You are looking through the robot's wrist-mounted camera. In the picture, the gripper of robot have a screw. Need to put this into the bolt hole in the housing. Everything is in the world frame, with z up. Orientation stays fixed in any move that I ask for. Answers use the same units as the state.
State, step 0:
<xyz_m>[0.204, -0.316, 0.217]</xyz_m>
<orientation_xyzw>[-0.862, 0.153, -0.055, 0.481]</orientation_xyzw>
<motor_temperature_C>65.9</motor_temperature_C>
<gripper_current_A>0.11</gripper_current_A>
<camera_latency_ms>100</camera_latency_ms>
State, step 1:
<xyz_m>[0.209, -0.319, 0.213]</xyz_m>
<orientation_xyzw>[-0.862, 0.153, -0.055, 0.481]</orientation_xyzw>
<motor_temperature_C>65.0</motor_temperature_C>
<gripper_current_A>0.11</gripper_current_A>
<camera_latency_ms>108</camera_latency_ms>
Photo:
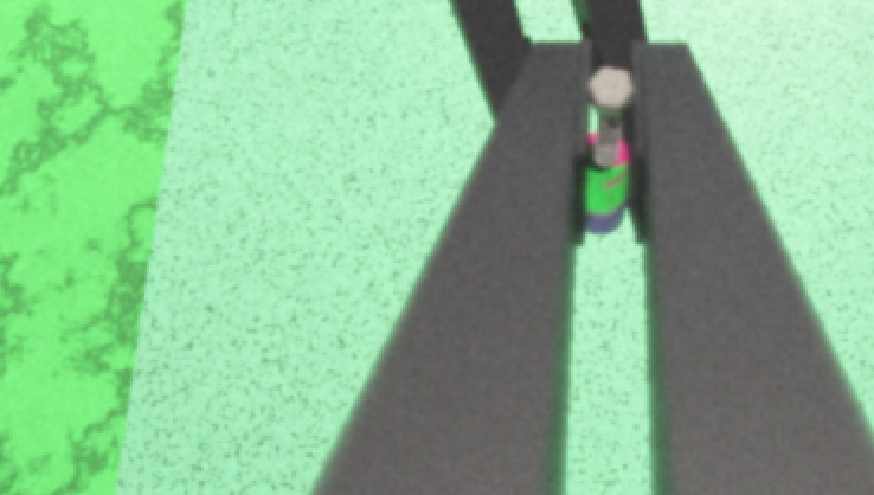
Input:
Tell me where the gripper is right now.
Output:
[0.209, -0.319, 0.213]
